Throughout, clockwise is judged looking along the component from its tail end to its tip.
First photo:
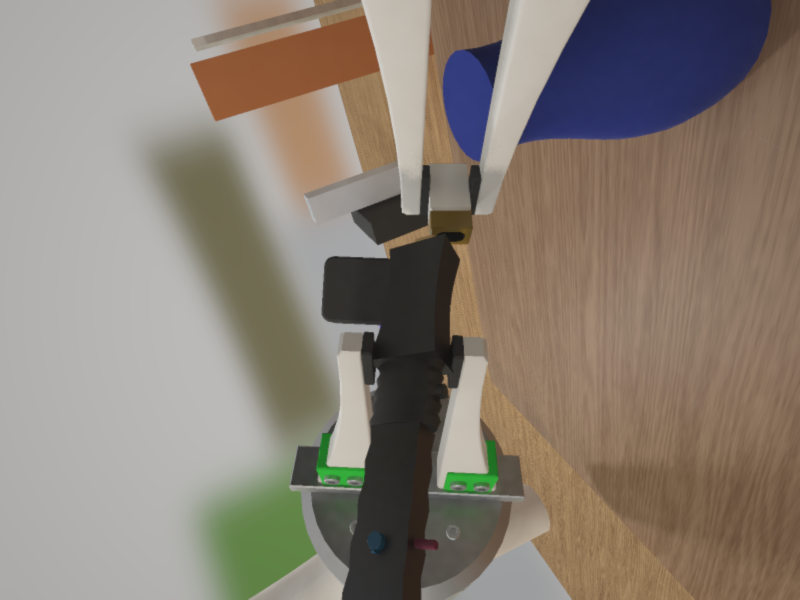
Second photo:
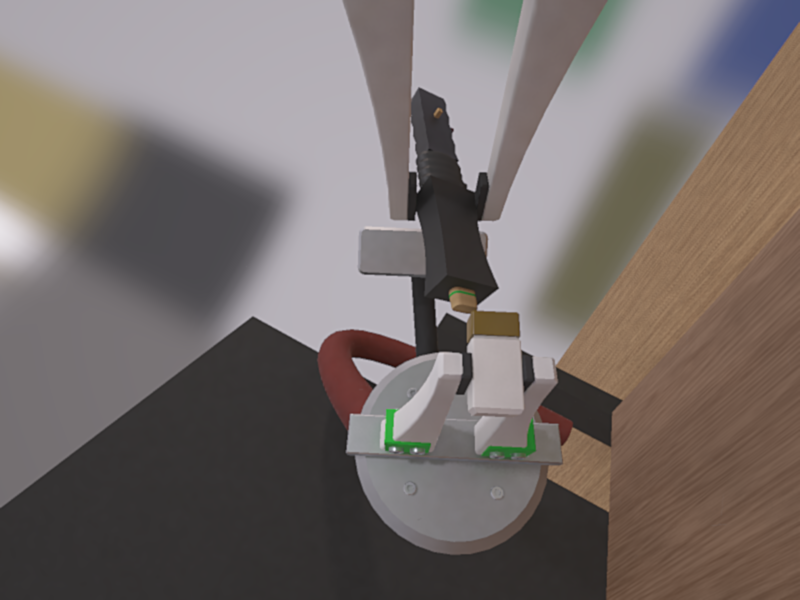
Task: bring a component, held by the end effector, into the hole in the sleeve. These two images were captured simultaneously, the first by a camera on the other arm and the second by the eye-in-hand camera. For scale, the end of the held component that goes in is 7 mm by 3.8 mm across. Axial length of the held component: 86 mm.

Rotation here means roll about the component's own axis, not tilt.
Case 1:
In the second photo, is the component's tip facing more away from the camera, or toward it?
Toward
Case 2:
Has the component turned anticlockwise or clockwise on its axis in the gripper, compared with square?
Anticlockwise
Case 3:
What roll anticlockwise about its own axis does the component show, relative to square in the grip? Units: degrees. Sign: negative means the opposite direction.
+28
